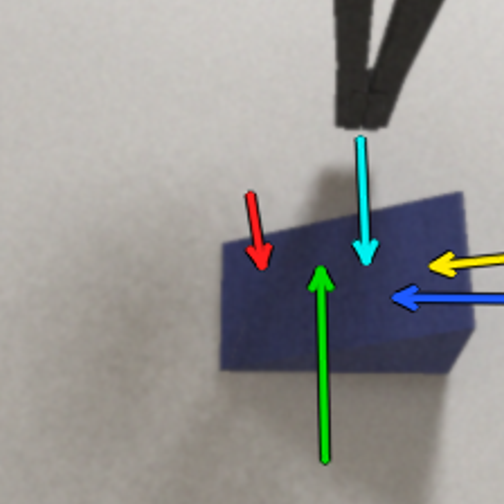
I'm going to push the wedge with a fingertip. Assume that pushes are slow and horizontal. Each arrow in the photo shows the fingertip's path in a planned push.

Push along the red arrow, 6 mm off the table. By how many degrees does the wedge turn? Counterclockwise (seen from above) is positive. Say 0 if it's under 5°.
17
